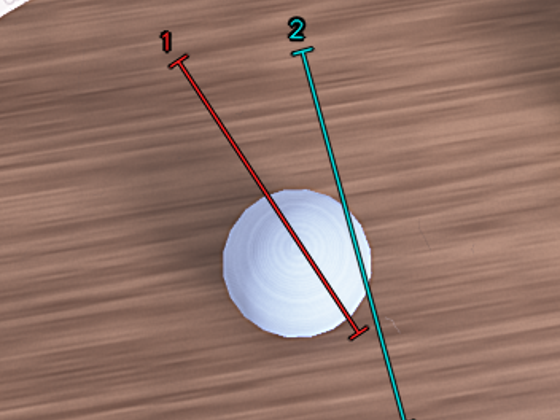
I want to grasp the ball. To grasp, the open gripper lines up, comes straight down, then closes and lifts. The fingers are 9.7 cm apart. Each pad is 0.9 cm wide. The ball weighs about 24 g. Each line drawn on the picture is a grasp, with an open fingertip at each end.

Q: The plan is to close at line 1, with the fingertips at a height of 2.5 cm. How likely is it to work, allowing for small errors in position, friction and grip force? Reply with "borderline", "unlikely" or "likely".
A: likely
